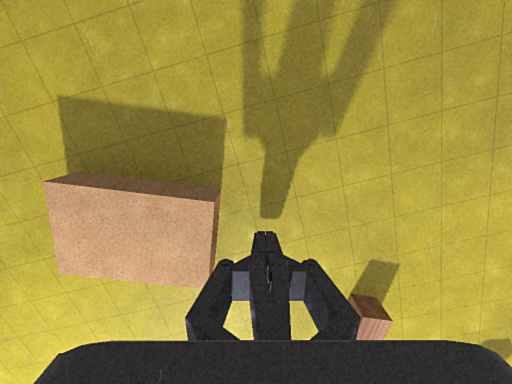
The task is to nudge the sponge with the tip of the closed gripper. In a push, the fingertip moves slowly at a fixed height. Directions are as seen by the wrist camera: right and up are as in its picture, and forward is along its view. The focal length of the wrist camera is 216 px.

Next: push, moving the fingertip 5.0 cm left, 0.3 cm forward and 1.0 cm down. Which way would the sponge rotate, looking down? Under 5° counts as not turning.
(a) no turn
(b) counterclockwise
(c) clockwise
c

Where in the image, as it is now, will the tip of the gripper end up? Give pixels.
(190, 258)

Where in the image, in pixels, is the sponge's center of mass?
(143, 229)

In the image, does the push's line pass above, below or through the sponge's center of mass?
Below it

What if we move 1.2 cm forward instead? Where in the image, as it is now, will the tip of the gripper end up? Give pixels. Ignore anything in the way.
(264, 240)

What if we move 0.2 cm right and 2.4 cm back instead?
(270, 255)

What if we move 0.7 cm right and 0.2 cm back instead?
(275, 245)
